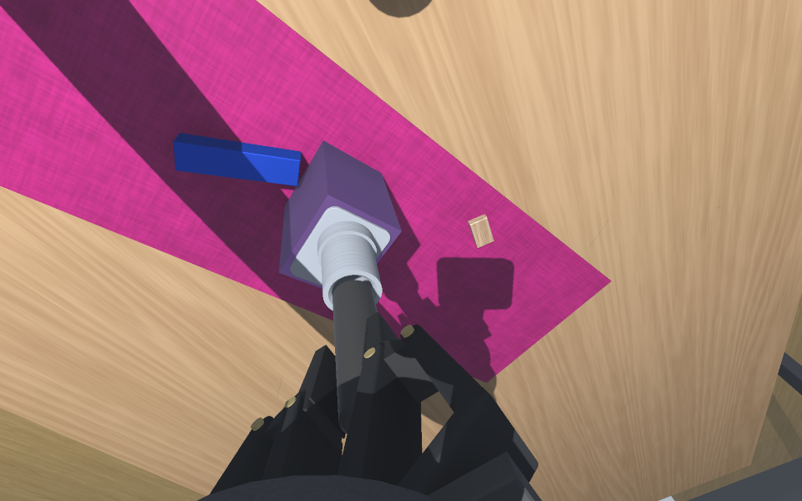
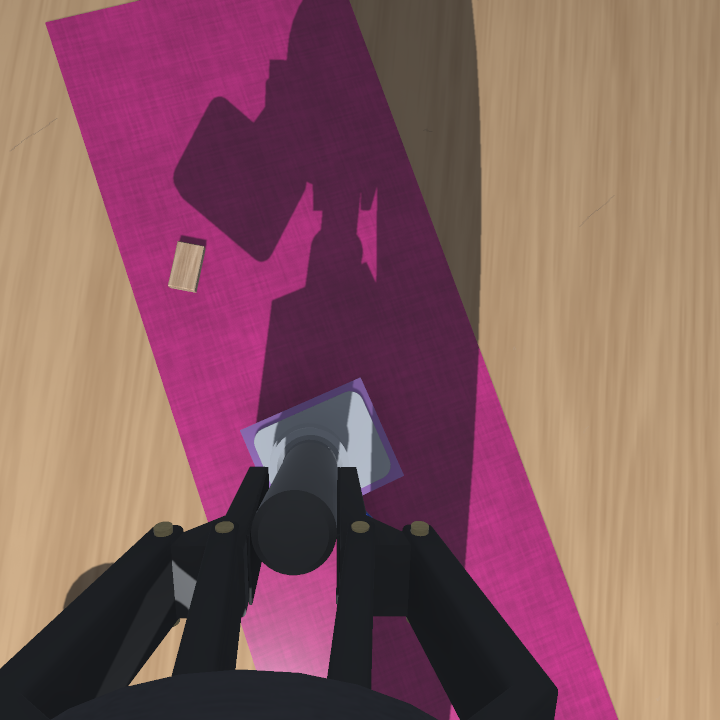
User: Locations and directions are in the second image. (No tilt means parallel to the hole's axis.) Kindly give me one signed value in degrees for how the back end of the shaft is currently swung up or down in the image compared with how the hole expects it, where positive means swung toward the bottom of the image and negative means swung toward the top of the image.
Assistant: +7.0°

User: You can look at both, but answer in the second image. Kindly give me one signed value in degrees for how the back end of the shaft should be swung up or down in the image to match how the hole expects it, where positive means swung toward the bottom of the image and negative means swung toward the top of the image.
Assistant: -7.0°

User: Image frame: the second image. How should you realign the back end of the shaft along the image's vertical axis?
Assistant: Tilt it up

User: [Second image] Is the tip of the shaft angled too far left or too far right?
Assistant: Too far right

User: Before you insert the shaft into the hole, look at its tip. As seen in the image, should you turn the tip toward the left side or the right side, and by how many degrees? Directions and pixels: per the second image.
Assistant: The left side, 3.7 degrees
